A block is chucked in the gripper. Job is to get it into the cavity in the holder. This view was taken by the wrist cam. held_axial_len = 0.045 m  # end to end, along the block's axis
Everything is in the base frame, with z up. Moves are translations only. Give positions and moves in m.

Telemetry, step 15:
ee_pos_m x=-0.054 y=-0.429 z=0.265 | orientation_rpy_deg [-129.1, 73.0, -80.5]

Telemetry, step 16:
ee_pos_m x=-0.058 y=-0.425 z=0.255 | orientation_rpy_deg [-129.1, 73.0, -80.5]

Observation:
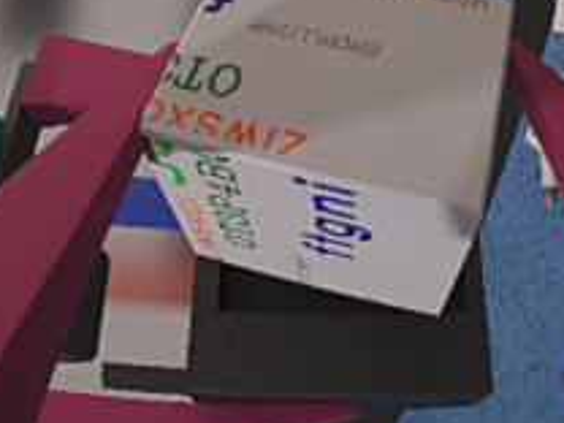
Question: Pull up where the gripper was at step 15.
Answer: x=-0.054 y=-0.429 z=0.265
